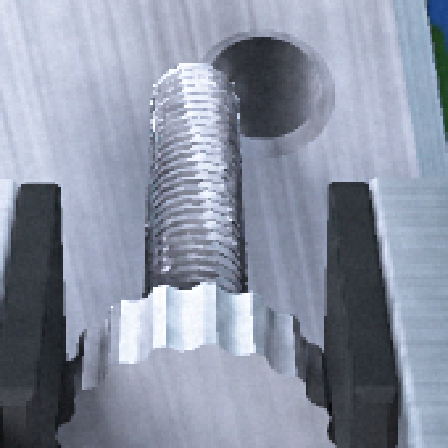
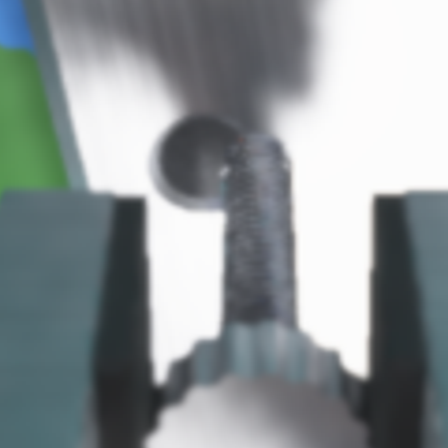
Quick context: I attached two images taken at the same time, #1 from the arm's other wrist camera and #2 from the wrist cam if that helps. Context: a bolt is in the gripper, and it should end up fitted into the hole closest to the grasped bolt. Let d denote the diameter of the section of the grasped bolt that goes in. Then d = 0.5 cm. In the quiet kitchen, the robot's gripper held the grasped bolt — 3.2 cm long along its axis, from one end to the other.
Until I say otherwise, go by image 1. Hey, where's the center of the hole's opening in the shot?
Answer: (262, 95)
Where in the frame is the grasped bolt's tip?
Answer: (194, 100)
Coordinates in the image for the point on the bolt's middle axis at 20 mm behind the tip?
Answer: (195, 299)
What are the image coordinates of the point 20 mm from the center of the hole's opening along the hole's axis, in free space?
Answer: (257, 293)
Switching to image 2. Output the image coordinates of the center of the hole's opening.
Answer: (204, 164)
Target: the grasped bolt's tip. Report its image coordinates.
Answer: (259, 162)
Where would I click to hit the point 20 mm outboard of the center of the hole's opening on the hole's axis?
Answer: (209, 333)
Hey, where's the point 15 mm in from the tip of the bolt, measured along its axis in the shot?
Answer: (259, 282)
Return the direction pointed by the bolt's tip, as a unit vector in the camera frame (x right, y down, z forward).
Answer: [-0.01, -0.44, 0.90]
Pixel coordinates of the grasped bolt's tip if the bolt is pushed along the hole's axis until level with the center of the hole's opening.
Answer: (258, 160)
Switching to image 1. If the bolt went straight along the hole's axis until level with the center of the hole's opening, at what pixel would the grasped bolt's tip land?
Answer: (194, 98)
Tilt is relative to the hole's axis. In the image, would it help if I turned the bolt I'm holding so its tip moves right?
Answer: Yes
